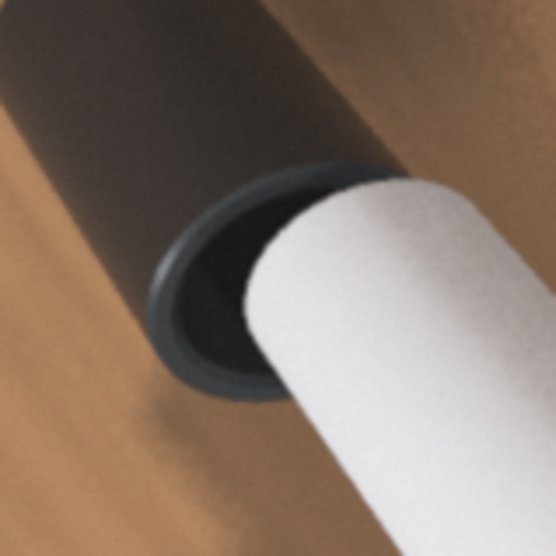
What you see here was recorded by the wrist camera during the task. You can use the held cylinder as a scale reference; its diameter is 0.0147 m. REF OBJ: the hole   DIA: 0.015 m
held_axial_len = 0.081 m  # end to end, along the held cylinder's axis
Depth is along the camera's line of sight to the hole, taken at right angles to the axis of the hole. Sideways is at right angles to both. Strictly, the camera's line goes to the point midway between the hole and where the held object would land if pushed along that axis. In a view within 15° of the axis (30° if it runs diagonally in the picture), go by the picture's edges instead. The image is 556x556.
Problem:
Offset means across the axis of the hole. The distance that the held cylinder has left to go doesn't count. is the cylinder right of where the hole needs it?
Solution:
yes
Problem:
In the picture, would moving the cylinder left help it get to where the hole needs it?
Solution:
Yes
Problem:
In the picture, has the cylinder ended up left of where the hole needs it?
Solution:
No
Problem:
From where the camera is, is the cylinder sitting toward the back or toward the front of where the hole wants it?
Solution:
front
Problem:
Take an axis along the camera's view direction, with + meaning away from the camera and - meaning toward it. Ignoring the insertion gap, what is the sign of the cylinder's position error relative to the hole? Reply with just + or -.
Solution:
-
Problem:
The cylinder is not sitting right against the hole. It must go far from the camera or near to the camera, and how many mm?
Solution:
Far from the camera, by 2.9 mm.
